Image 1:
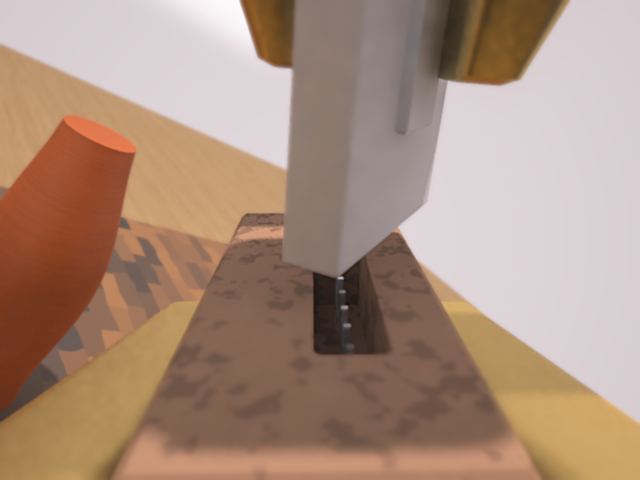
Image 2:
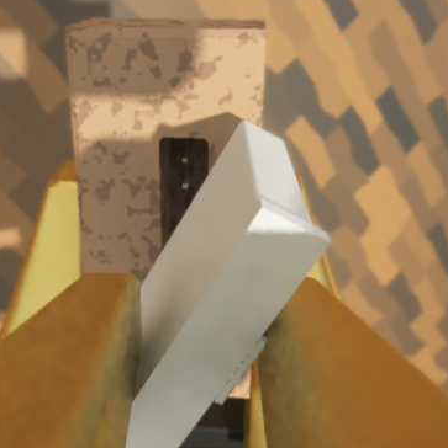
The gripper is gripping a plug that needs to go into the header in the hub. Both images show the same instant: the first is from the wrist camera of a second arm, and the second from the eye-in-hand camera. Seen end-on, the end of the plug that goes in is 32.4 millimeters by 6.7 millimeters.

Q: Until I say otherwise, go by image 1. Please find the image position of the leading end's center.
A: (368,227)
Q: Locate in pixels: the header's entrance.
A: (342,280)
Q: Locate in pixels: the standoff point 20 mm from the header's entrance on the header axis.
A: (345,112)
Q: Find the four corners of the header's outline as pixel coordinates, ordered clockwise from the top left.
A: (312,237), (359,237), (394,354), (313,355)
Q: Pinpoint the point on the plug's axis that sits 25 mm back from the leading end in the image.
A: (394,15)
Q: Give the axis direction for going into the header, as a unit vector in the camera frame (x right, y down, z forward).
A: [0.00, 0.95, 0.33]
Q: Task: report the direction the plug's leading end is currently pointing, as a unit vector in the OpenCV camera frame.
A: [-0.08, 0.92, 0.37]
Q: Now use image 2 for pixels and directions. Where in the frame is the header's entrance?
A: (184,239)
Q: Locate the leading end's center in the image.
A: (205,223)
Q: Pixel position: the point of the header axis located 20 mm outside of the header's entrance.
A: (166,309)
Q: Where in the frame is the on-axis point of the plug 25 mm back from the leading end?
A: (204,331)
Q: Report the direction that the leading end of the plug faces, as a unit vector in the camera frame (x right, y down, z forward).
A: [0.02, -0.43, 0.90]
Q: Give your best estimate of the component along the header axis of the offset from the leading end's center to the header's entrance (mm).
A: 5 mm
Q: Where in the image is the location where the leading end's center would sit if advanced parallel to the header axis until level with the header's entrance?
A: (207,209)
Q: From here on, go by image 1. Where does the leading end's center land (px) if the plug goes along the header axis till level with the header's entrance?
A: (367,264)
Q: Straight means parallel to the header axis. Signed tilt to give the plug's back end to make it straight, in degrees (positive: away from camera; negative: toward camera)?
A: +2.6°
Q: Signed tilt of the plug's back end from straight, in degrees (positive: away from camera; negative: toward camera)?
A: -2.6°
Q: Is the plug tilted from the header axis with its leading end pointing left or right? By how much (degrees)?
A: left, 4.7 deg
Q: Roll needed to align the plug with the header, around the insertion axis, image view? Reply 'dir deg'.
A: ccw 28.7
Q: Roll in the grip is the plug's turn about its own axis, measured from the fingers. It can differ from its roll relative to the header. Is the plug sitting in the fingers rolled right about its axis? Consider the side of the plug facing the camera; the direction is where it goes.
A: no
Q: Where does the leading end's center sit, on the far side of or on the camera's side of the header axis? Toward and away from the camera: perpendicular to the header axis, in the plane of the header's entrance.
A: far side
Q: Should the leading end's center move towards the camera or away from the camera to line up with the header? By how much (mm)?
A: towards, 6 mm
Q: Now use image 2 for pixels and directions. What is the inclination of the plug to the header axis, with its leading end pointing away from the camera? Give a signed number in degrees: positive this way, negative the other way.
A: -2.1
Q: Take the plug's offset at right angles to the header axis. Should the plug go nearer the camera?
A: No
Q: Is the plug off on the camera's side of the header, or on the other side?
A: the camera's side
